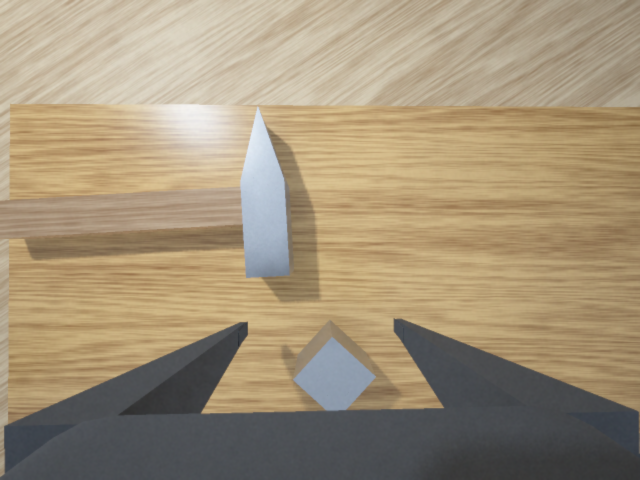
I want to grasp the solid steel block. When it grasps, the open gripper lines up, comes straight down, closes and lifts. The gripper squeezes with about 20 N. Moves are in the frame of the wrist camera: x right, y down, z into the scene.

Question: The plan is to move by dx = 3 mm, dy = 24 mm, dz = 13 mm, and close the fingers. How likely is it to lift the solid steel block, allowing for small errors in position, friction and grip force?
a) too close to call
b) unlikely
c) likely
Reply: a
